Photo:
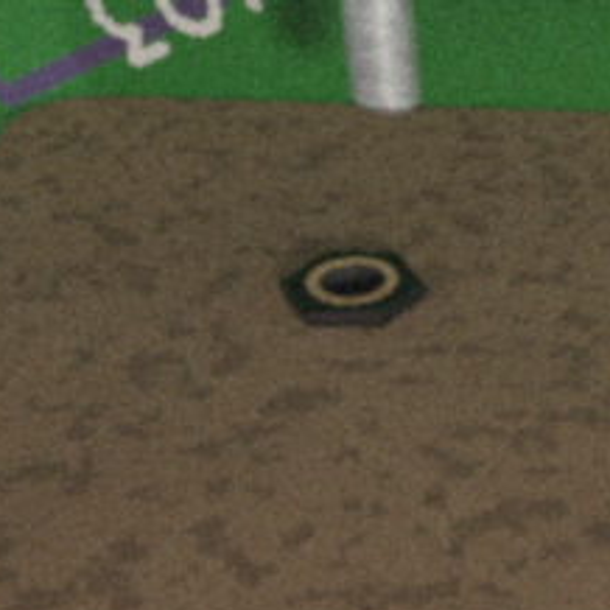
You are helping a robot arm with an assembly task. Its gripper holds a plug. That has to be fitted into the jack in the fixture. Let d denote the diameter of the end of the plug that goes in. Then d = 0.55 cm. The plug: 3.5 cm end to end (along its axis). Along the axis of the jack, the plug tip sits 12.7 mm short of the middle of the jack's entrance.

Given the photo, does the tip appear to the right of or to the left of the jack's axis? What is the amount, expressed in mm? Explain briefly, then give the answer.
Tip at (387,106), jack at (352,280)
Gap along the axis ≈ 12.7 mm
Pushed straight in, it lands at (414,252)
Its miss has a component of 66.6 px to the right
Scale that way ≈ 11.57 px/mm
Offset = 66.6 / 11.57 = 5.8 mm
=> 5.8 mm right
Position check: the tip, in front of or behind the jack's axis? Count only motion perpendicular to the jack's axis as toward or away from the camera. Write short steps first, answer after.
Tip at (387,106), jack at (352,280)
Gap along the axis ≈ 12.7 mm
Pushed straight in, it lands at (414,252)
Its miss has a component of 21.7 px away from the viewer
Scale that way ≈ 5.73 px/mm
Offset = 21.7 / 5.73 = 3.8 mm
=> behind
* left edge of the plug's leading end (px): (362,105)
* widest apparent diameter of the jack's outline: 70 px
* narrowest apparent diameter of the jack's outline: 34 px
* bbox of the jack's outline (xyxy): [317, 263, 387, 298]
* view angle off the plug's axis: 71°
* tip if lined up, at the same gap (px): (317,131)
